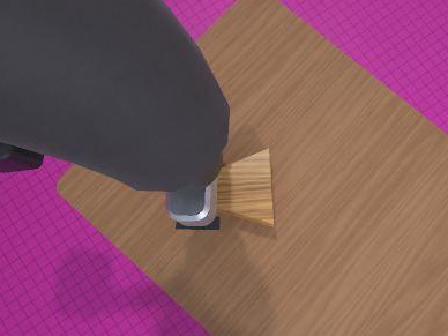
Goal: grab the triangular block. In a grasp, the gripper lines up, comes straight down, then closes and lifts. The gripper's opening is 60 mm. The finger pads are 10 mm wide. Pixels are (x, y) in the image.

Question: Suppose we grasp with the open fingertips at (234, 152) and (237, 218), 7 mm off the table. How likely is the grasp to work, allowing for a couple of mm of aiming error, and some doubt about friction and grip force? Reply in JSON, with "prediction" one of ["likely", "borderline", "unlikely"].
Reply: {"prediction": "borderline"}
